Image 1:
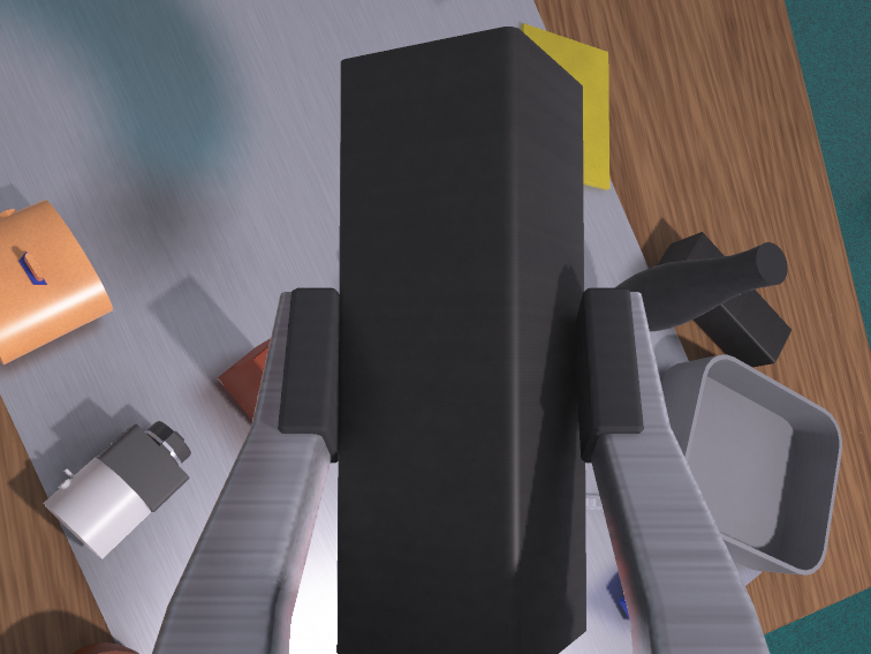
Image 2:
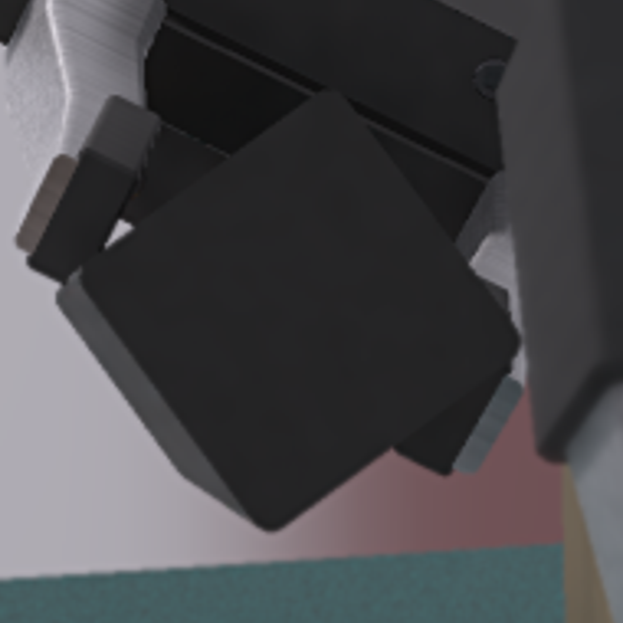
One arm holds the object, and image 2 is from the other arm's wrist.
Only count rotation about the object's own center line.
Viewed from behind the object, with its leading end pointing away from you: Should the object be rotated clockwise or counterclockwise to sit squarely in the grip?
clockwise
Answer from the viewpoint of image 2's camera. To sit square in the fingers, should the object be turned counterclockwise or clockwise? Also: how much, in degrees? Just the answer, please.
counterclockwise, 27°
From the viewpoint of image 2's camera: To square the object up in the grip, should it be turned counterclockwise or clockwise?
counterclockwise
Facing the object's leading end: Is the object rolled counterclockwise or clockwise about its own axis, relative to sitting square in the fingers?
clockwise
